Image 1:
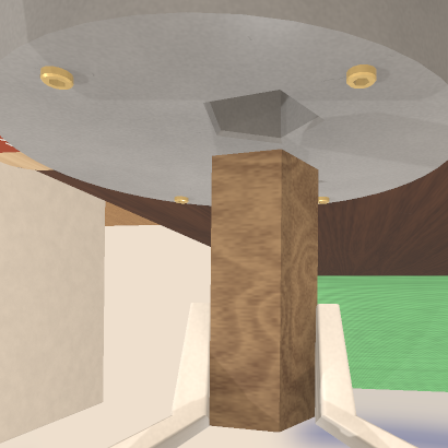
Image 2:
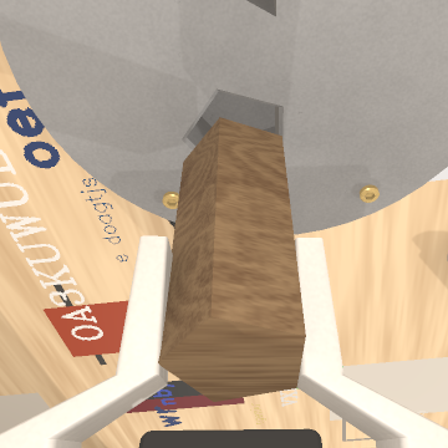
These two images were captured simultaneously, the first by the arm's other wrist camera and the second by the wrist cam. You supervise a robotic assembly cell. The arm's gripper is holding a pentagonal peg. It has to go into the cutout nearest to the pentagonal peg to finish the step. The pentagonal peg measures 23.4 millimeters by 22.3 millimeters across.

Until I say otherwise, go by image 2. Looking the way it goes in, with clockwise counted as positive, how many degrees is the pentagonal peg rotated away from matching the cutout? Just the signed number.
+3.3
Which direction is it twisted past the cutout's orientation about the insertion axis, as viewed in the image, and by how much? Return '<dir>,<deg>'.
clockwise,3.3
